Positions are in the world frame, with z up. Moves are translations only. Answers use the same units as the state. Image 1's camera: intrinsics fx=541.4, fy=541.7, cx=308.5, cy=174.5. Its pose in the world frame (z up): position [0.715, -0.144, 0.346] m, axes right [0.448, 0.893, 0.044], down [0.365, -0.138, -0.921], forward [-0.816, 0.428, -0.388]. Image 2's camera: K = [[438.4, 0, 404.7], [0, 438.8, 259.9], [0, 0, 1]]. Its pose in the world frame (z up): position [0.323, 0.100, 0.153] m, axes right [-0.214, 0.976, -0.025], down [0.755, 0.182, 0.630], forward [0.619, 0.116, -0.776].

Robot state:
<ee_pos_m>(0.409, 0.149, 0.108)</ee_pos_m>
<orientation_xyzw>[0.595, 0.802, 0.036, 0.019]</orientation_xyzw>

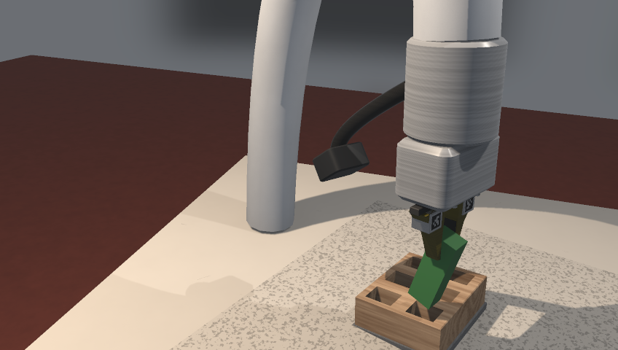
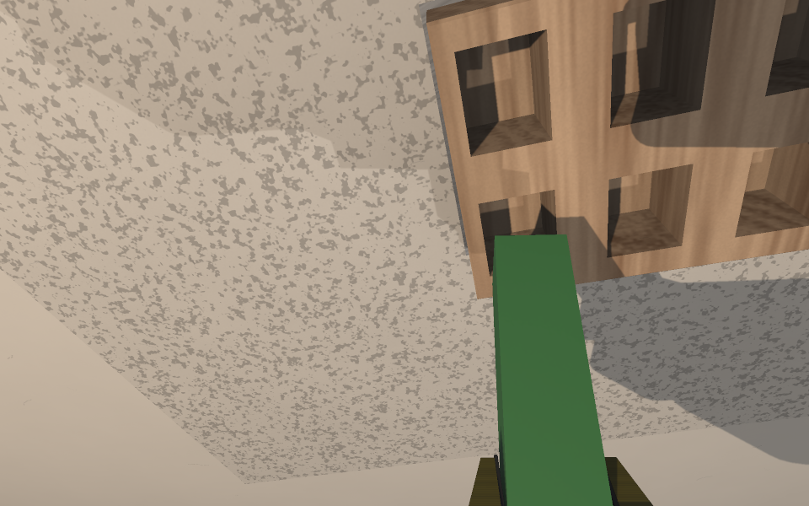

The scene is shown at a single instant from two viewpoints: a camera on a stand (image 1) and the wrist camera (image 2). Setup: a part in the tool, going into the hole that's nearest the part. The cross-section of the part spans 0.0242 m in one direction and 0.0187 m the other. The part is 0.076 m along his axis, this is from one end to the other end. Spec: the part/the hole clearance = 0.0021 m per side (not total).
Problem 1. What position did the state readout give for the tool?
(0.409, 0.149, 0.108)

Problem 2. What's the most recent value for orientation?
[0.595, 0.802, 0.036, 0.019]

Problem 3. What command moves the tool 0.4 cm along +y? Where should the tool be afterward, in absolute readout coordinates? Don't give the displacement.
(0.409, 0.153, 0.108)
